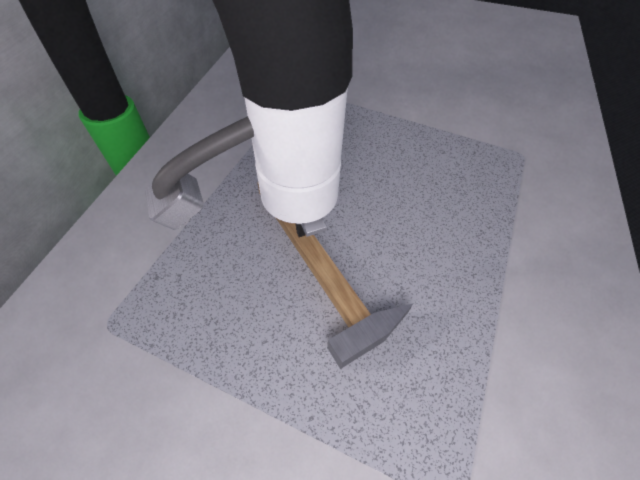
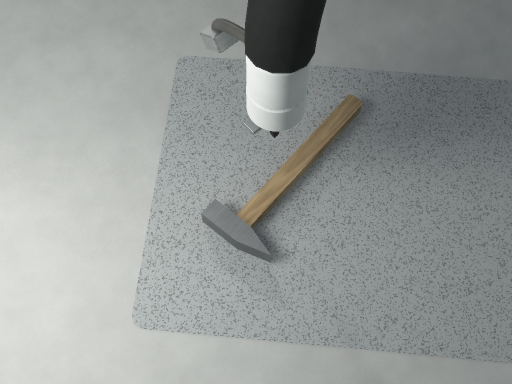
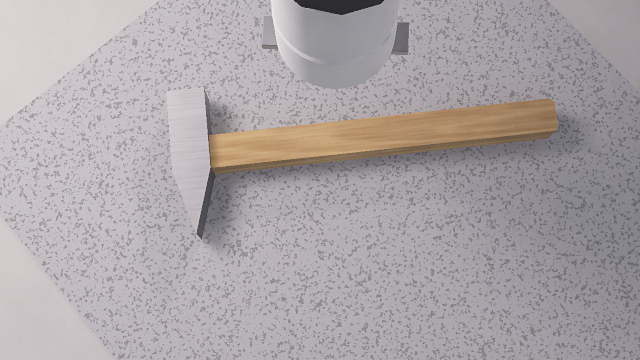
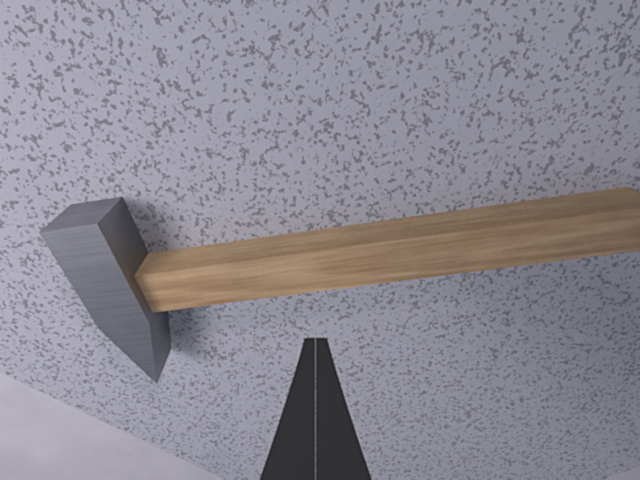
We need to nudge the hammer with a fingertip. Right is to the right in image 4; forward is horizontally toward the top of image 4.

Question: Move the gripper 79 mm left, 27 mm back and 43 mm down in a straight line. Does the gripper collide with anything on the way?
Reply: No
